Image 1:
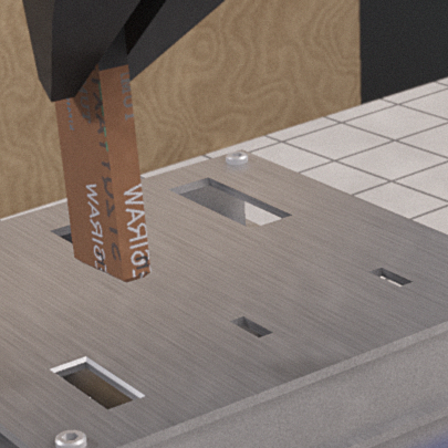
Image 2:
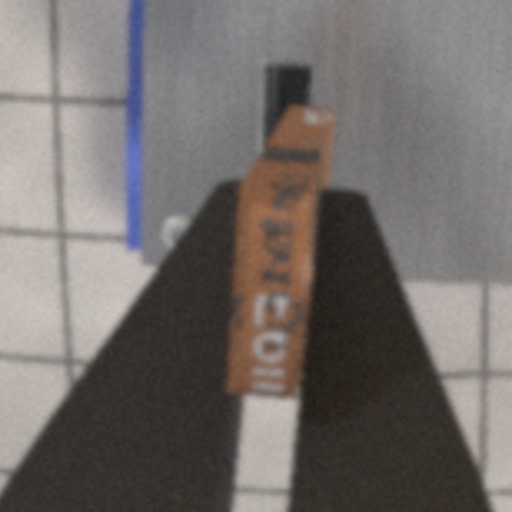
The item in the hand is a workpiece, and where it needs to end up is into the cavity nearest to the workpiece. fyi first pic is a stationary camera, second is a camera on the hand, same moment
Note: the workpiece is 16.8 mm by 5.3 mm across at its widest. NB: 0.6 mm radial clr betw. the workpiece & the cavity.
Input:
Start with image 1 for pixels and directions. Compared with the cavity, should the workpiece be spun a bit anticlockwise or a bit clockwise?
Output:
anticlockwise

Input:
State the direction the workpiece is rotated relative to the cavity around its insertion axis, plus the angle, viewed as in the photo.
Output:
clockwise, 2°

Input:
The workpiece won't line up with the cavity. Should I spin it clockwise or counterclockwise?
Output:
Spin it 2° counterclockwise.

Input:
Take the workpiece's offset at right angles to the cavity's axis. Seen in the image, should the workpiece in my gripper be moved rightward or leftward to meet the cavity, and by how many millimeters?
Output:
Leftward, 4.4 mm

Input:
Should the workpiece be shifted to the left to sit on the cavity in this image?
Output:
Yes

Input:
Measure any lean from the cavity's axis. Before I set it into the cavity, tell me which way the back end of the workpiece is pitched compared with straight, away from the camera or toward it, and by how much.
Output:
Away from the camera by 5°

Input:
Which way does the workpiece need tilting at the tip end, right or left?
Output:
Left

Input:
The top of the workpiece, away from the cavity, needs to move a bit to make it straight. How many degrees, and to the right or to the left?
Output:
2° to the right

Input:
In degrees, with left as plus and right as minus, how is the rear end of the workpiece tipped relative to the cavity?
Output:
+2°

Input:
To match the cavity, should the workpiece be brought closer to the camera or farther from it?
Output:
Closer

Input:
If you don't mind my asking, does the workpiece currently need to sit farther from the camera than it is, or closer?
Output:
closer

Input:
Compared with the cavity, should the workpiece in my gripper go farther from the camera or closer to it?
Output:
It should go closer to the camera.
